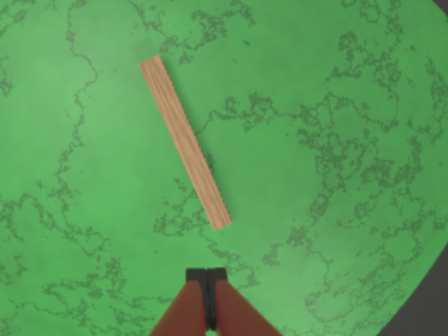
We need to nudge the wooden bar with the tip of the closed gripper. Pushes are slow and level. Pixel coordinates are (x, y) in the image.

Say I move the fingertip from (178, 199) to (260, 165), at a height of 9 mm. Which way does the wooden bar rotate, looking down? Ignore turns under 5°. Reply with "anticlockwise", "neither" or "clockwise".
anticlockwise
